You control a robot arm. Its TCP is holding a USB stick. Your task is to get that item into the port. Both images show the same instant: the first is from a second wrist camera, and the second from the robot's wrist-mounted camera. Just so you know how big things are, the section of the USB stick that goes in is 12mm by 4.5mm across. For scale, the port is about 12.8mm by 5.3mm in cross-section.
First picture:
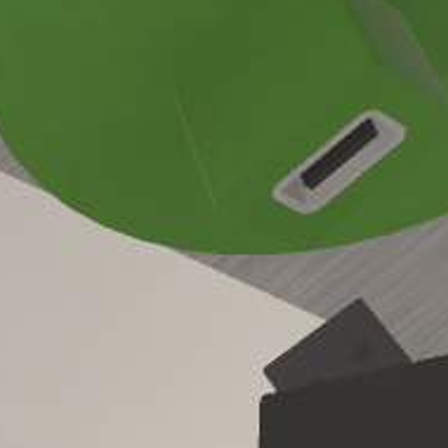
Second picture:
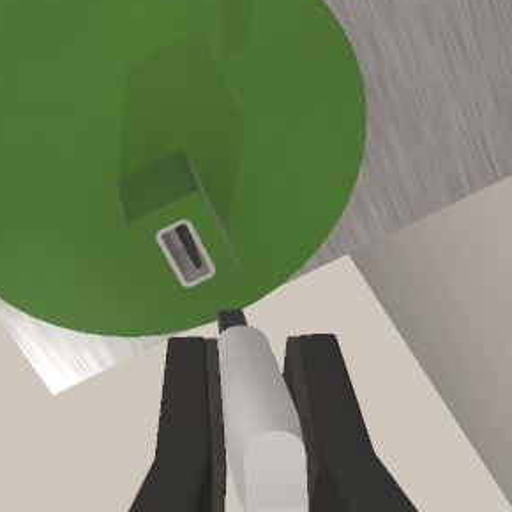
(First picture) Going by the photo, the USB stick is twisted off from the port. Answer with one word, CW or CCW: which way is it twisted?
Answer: CW

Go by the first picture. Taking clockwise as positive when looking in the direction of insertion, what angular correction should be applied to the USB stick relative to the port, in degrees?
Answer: -22°

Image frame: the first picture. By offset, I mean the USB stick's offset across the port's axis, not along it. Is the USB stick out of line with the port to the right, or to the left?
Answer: left

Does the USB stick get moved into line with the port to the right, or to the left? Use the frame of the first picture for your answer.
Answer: right

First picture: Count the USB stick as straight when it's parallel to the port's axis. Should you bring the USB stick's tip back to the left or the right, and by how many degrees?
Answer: The right, 13°

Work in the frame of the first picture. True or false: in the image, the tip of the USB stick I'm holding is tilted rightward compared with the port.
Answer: False

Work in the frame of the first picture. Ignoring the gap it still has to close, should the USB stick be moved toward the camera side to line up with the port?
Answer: Yes

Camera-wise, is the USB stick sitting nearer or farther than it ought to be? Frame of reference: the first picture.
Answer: farther

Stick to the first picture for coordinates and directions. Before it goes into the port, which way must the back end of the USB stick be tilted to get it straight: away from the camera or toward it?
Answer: The back end must be tilted 5° away from the camera.

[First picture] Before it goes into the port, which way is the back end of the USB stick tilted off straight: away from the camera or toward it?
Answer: The back end is tilted 5° toward the camera.

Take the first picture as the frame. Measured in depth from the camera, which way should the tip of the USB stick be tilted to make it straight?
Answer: Toward the camera
